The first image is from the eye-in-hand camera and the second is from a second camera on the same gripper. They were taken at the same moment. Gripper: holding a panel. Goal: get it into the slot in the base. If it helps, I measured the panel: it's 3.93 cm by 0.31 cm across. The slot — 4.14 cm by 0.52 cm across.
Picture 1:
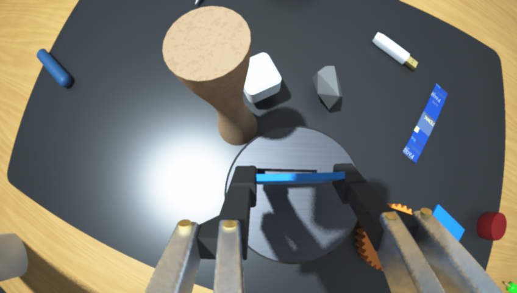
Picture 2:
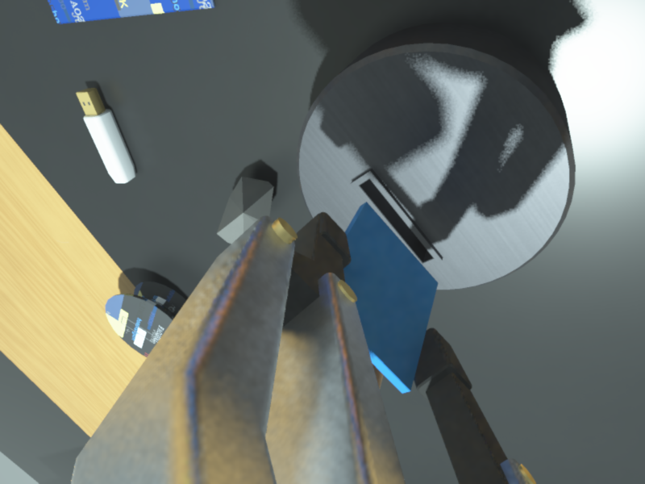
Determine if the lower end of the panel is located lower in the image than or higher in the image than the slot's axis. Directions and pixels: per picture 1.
Lower
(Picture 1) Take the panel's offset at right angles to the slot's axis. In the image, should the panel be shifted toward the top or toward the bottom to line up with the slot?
Toward the top
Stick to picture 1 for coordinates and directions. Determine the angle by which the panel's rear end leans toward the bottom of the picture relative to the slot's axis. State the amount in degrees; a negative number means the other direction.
0
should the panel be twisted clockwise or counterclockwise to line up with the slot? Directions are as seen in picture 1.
clockwise
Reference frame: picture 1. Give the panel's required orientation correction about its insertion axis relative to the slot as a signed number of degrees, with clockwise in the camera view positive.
3°
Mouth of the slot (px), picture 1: [287, 173]
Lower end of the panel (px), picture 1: [289, 181]
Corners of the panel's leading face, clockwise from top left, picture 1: [257, 179], [320, 178], [320, 183], [257, 184]
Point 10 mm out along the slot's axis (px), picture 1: [288, 172]
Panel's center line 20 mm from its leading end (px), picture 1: [293, 179]
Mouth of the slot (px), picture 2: [397, 222]
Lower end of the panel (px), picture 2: [400, 244]
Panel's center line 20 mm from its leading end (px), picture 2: [385, 281]
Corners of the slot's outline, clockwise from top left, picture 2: [359, 185], [369, 179], [433, 258], [422, 263]
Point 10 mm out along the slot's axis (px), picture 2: [391, 237]
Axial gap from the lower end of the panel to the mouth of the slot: 19.0 mm
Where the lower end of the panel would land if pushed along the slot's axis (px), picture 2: [410, 215]
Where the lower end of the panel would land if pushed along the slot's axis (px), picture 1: [286, 182]
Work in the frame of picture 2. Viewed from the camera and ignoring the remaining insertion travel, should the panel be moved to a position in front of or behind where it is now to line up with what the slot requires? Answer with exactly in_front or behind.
behind
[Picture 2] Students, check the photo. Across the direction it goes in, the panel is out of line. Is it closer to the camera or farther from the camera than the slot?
Closer
